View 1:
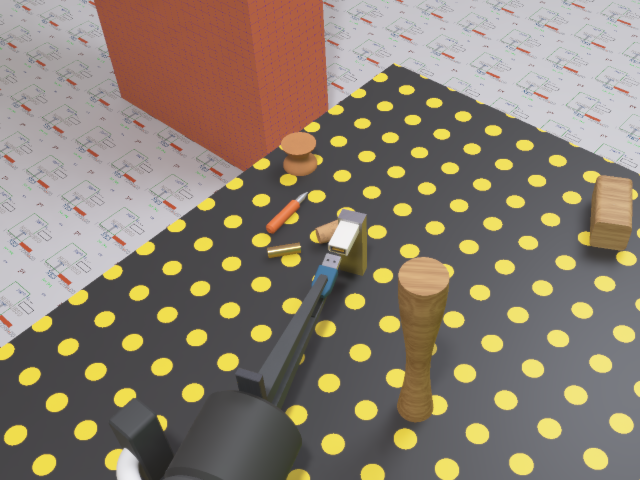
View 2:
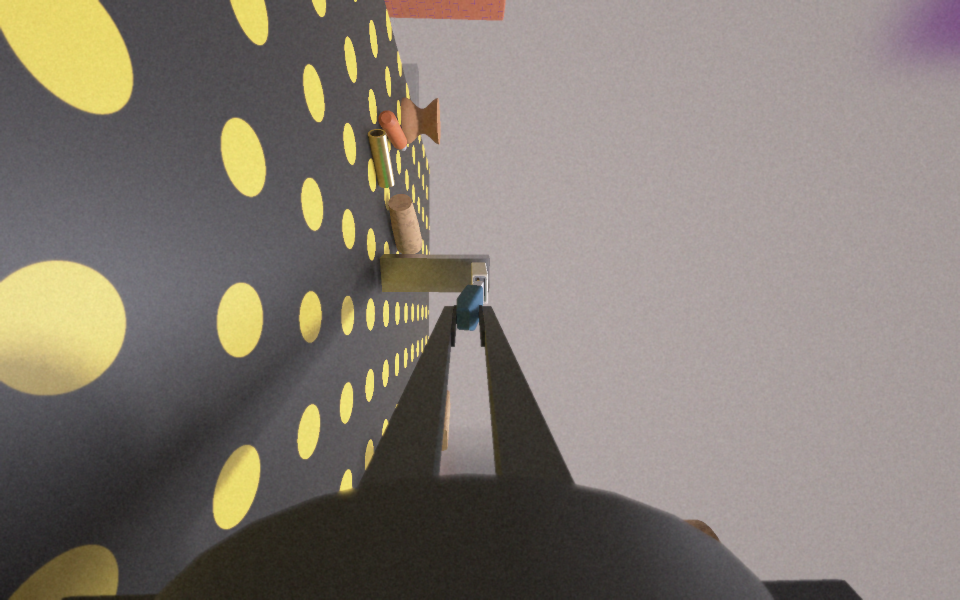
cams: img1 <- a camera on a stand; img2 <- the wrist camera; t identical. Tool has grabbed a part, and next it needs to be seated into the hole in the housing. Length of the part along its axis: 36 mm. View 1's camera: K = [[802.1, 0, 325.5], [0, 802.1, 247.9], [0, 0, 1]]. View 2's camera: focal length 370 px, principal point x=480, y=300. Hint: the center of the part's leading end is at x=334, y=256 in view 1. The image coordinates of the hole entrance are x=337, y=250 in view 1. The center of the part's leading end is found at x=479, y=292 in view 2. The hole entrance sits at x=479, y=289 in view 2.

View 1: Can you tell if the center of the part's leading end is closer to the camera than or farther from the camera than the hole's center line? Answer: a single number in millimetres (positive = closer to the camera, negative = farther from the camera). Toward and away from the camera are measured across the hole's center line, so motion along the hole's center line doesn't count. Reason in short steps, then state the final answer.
View 1: tip at x=334, y=256, hole at x=337, y=250
View 2: tip at x=479, y=292, hole at x=479, y=289
Let g be the gap along the axis, d the offset away from view 1's camera, and s the offset to the right in view 1
s ≈ -0.4 mm
In view 1 it looks 5.6 mm out along the axis: 0.78 g + 0.63 d = 5.6
In view 2 it looks -0.4 mm across the axis (right is positive): -0.9 d - 0.44 s = -0.4
Solving: g = 6.7 mm, d = 0.6 mm
Answer: -0.6
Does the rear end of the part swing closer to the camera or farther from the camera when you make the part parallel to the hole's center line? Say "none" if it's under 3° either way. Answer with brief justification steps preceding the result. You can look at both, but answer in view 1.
If it were straight, the part would be seen about 52° from end-on
It's seen about 63° from end-on
Its rear end leans 63 - 52 = 11° farther from the camera, so its tip points closer to the camera
Answer: Closer
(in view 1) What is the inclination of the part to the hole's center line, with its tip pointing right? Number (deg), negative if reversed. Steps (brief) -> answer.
Tip at x=334, y=256
10 mm back along its center line: x=329, y=266
If it were straight, that would be at x=329, y=265
The difference has a component of 1.1 px right
At about 1.3 px/mm, that's 1.1 / 1.3 = 0.8 mm
Its rear end leans asin(0.8 / 10) = 5° that way, so its tip points left
Answer: -5
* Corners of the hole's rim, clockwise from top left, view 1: x=330, y=245, x=345, y=249, x=345, y=254, x=330, y=250
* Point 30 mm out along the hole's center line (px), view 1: x=323, y=277
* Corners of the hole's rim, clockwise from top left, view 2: x=474, y=277, x=485, y=277, x=484, y=301, x=474, y=301
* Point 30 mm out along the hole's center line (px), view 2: x=481, y=309
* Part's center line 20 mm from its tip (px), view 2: x=471, y=306
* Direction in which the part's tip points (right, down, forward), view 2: [0.18, -0.33, 0.93]
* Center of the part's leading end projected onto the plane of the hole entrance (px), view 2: x=478, y=288
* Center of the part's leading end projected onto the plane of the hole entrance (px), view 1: x=337, y=250
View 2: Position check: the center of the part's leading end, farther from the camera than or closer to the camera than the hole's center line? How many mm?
0.7 mm closer
